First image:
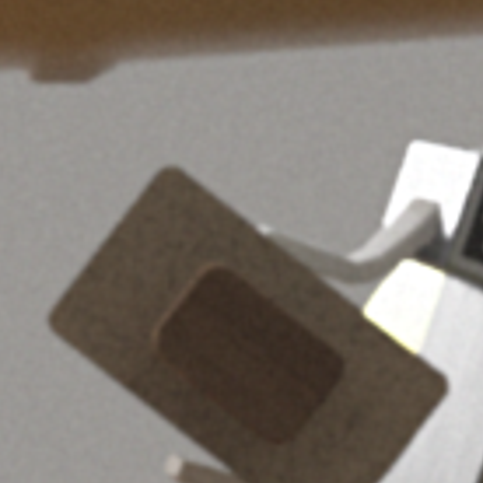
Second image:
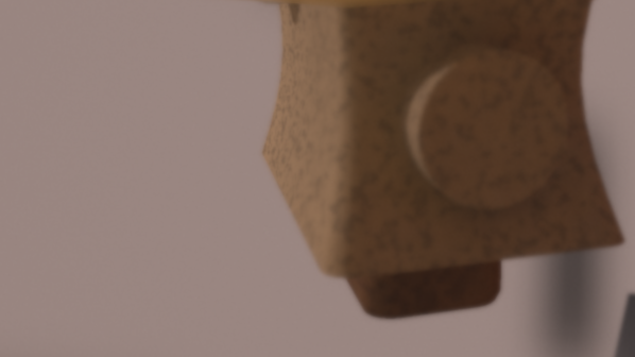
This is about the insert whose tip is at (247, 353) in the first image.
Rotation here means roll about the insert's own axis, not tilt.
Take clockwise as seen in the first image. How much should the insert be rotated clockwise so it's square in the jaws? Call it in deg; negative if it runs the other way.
-19

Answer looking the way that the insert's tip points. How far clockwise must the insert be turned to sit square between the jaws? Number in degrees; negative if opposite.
+19
